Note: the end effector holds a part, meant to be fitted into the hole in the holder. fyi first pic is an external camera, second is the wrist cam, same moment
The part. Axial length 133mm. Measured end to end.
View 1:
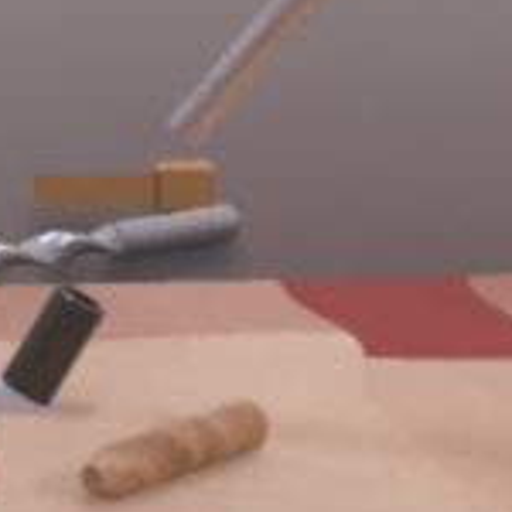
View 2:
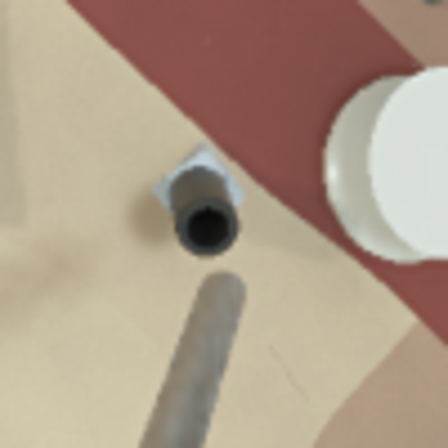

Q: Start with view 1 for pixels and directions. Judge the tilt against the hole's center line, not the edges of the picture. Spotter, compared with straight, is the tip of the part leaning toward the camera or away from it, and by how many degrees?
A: Away from the camera, 6.4°
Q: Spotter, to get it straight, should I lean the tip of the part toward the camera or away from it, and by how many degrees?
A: Toward the camera, 6.4°
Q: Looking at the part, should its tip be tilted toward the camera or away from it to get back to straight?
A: toward
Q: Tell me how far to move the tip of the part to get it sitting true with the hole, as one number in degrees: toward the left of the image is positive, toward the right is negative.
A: -9.1°
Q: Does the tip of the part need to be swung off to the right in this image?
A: Yes.
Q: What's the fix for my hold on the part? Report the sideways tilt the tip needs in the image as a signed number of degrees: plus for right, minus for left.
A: 9.1°
